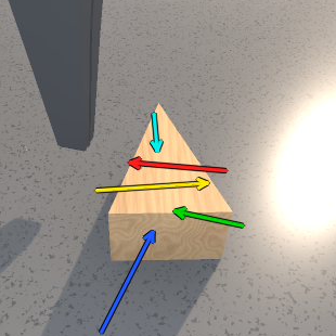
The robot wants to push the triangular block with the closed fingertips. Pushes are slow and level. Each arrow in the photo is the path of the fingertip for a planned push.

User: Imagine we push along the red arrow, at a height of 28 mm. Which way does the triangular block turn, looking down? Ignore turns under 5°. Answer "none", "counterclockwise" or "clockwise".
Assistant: counterclockwise
